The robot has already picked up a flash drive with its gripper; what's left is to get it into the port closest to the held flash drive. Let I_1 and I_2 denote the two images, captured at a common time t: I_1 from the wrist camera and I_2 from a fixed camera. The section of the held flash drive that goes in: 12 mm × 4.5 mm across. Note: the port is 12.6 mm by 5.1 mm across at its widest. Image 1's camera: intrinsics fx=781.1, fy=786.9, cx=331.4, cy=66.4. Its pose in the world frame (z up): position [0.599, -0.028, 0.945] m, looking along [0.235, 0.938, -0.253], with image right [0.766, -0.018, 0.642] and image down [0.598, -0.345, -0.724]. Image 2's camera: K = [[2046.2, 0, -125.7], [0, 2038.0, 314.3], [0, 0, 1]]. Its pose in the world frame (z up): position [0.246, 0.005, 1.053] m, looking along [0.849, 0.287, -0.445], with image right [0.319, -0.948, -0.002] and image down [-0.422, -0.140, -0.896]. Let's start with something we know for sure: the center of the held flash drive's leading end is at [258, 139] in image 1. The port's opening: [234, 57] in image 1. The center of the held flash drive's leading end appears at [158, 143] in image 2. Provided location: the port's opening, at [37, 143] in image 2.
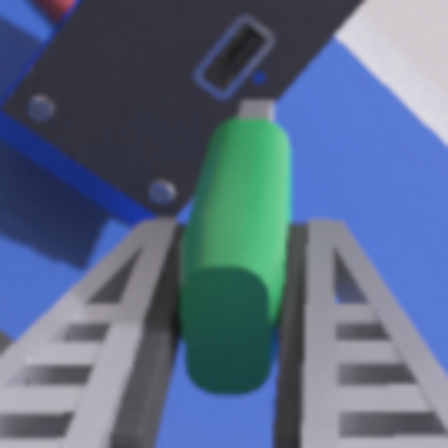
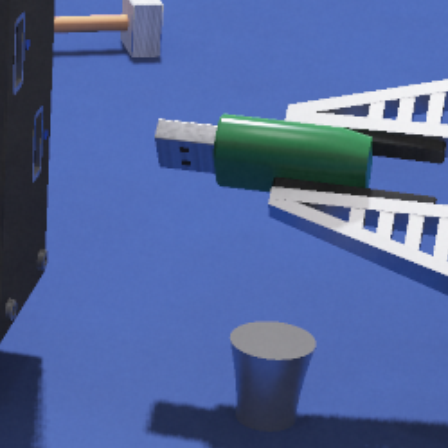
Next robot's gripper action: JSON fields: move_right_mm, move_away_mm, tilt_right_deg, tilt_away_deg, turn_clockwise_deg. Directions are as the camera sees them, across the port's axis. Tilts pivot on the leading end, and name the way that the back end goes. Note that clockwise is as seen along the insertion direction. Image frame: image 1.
{"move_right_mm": -6.3, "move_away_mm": -2.6, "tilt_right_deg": 0, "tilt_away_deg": 0, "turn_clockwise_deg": 39}
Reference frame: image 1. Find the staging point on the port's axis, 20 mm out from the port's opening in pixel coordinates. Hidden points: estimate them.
[220, 104]
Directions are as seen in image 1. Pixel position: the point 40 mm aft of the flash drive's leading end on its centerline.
[227, 325]
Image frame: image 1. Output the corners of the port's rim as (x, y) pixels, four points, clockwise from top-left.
[245, 20], [269, 39], [223, 93], [199, 76]
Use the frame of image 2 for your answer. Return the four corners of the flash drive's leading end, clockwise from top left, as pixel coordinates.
[158, 118], [163, 148], [159, 167], [154, 137]
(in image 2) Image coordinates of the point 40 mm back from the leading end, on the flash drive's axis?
[363, 167]
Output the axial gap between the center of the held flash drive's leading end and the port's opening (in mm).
23.0 mm
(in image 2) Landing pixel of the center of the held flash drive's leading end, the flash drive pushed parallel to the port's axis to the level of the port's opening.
[46, 130]
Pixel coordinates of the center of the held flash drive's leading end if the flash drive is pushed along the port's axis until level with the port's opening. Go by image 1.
[267, 80]
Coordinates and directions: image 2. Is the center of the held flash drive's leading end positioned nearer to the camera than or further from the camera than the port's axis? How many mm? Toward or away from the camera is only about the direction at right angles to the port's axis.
further, 6.1 mm
